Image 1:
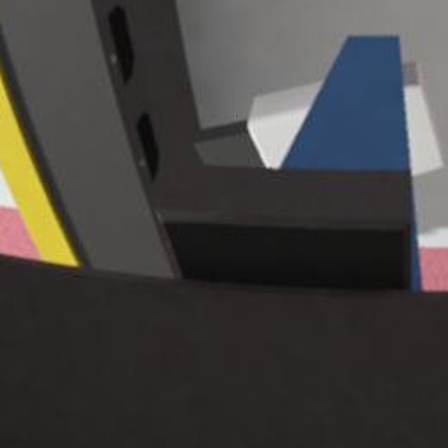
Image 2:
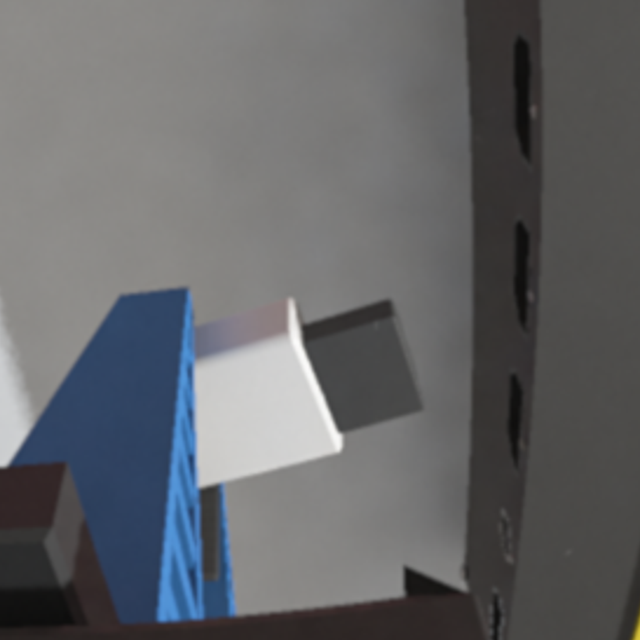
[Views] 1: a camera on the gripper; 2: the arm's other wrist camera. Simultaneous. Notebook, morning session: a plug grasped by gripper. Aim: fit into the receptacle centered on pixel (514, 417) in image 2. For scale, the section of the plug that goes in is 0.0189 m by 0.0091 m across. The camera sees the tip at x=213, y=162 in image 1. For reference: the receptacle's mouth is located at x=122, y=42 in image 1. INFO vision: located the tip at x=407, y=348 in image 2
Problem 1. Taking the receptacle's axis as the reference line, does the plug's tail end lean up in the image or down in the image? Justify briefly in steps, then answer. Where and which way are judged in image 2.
Tip at x=407, y=348
30 mm back along its center line: x=233, y=398
If it were straight, that would be at x=222, y=366
The difference has a component of 32.8 px down in the image
At about 6.07 px/mm, that's 32.8 / 6.07 = 5.4 mm
Its tail end leans asin(5.4 / 30) = 10° that way, so its tip points up in the image
Final answer: down
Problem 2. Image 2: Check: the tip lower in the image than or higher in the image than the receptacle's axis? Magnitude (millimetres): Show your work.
Tip at x=407, y=348, receptacle at x=514, y=417
Gap along the axis ≈ 21.9 mm
Pushed straight in, it lands at x=538, y=334
Its miss has a component of 79.4 px up in the image
Scale that way ≈ 5.65 px/mm
Offset = 79.4 / 5.65 = 14.1 mm
Final answer: higher, 14.1 mm
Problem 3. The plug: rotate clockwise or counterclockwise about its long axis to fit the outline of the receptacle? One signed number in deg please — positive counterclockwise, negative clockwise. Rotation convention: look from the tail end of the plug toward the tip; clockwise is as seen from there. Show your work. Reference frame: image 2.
Across its tip, its midline runs from x=391, y=300 to x=422, y=393
Matched to the receptacle, that would run from x=391, y=300 to x=422, y=393
So it's rolled about 0°
Final answer: 0
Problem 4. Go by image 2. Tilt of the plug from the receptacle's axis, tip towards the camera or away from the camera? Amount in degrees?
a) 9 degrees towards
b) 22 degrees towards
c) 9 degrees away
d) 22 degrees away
a
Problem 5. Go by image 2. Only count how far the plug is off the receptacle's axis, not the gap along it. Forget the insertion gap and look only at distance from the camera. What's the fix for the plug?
Move it away from the camera.
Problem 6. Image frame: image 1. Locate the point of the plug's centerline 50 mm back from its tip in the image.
x=411, y=119
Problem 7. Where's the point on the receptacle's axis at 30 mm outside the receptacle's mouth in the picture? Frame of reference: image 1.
x=238, y=40
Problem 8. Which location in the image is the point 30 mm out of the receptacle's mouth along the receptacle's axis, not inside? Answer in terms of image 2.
x=359, y=434
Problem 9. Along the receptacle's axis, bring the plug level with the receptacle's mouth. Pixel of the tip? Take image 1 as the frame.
x=131, y=160
